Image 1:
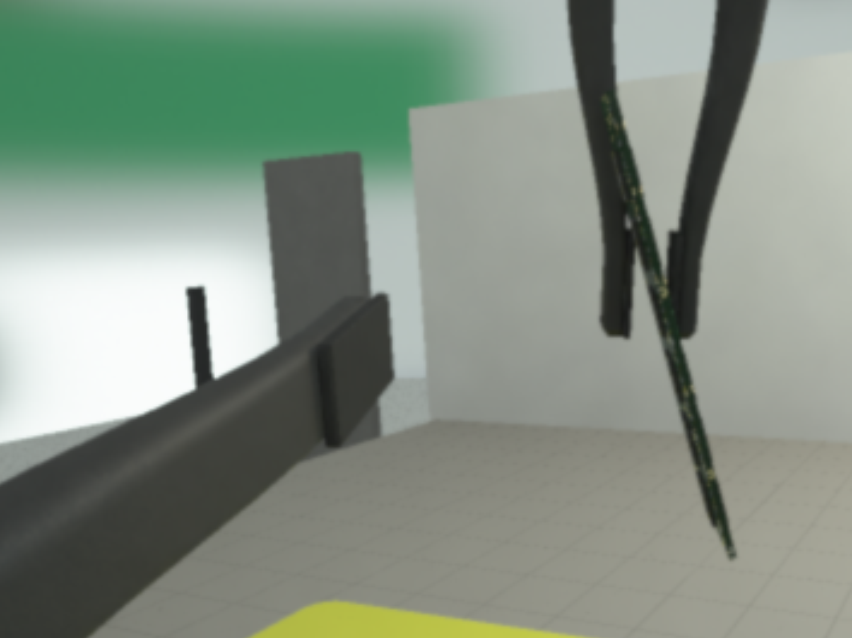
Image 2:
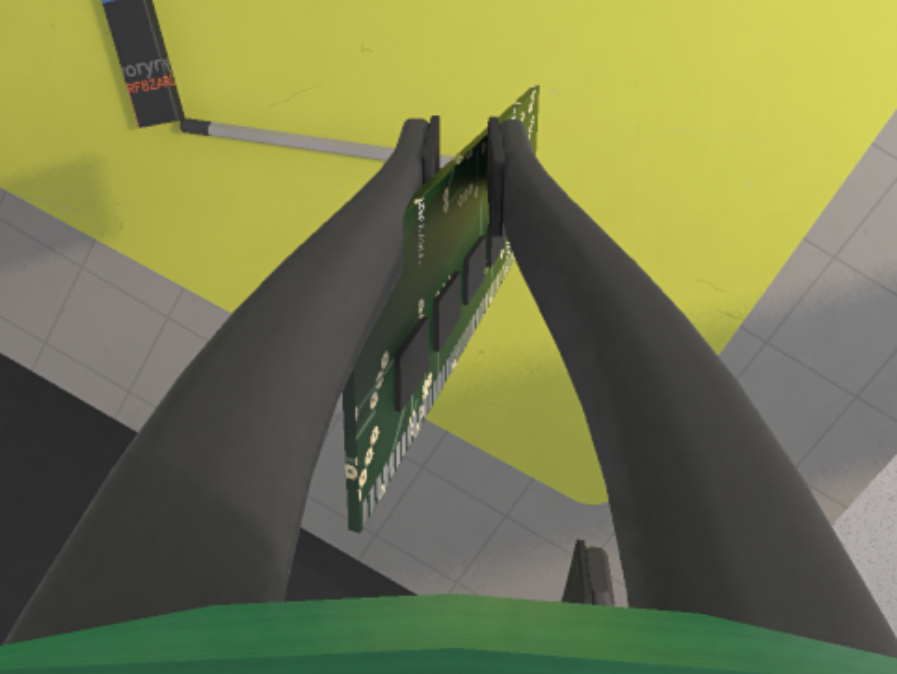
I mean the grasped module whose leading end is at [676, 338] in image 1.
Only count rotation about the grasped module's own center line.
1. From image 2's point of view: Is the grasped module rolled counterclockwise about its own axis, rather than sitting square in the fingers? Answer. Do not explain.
no
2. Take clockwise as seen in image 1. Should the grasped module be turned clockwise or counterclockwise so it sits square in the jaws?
clockwise
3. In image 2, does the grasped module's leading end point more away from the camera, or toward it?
away
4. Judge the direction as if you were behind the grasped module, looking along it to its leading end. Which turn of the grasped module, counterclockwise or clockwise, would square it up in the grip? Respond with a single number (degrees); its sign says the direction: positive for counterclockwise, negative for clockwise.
18
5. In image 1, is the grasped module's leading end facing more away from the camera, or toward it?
toward
